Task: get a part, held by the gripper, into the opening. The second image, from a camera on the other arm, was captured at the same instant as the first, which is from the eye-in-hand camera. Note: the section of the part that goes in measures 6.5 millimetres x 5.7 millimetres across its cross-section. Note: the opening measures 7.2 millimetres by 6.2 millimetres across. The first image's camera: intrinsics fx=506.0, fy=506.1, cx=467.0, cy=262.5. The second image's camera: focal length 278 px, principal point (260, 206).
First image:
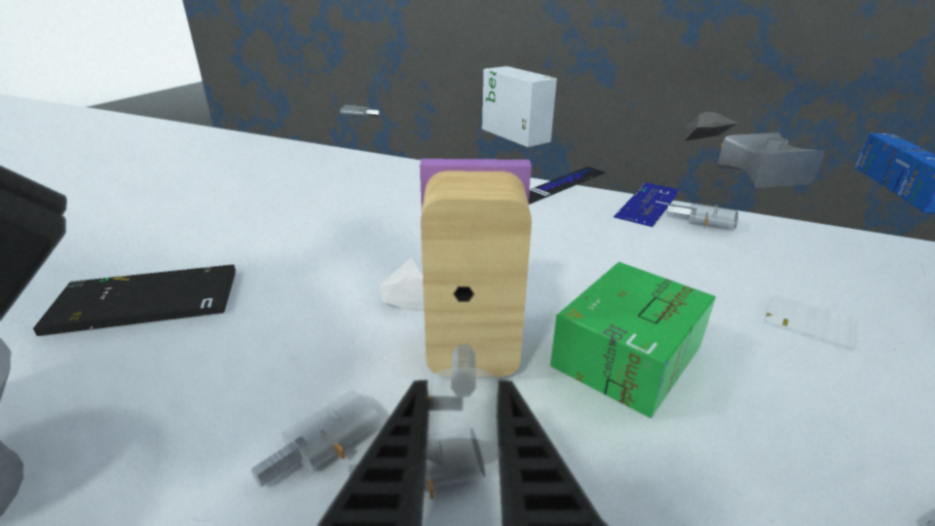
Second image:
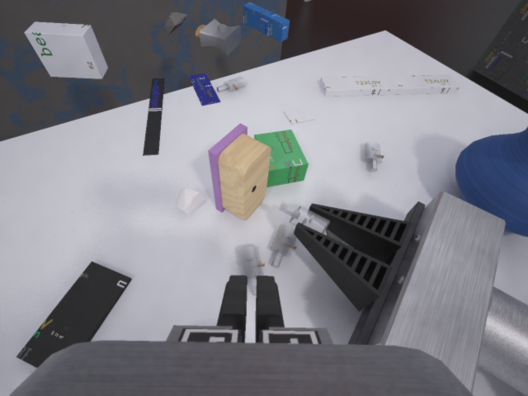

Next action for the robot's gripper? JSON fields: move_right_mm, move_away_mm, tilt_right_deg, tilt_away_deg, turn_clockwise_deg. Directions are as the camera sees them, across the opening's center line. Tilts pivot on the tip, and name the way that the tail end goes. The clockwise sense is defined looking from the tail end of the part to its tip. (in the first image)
{"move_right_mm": -0.2, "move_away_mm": -2.6, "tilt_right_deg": 0, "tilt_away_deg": 5, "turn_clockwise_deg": 0}
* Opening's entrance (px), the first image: (463, 294)
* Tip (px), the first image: (464, 352)
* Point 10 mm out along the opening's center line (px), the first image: (463, 312)
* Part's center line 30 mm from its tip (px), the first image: (462, 427)
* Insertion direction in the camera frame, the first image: [0.00, -0.51, 0.86]
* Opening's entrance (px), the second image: (254, 188)
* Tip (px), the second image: (281, 206)
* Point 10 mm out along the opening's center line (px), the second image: (264, 194)
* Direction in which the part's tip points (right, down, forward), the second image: [-0.82, -0.45, 0.36]
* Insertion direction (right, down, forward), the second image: [-0.82, -0.49, 0.28]
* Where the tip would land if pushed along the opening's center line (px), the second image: (254, 190)
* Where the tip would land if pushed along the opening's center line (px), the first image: (464, 300)
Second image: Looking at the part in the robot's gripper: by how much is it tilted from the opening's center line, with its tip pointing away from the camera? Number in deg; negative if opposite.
4.7
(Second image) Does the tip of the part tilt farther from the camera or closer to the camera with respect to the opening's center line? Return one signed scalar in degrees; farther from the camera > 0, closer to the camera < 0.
4.7
